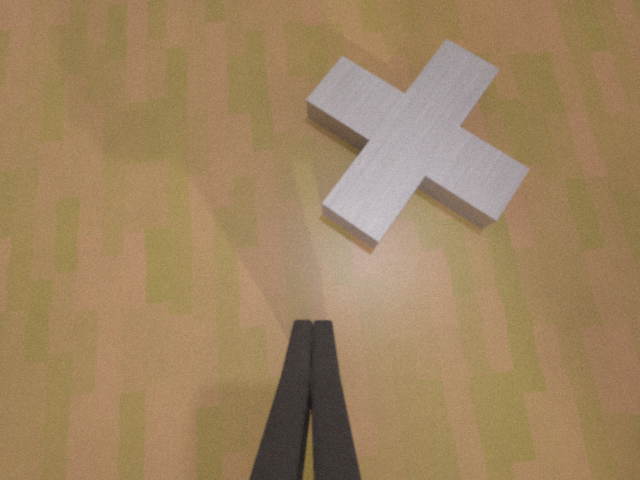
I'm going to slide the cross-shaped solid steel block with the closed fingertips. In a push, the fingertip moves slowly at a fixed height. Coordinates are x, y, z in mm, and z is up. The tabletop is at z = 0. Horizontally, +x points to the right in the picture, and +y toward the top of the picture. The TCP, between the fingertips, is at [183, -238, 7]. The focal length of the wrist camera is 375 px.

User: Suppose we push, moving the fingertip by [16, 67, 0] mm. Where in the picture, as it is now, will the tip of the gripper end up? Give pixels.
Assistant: [352, 174]

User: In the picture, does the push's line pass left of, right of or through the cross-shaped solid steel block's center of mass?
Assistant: Left of it

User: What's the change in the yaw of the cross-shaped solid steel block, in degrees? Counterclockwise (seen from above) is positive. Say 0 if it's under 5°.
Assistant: -14
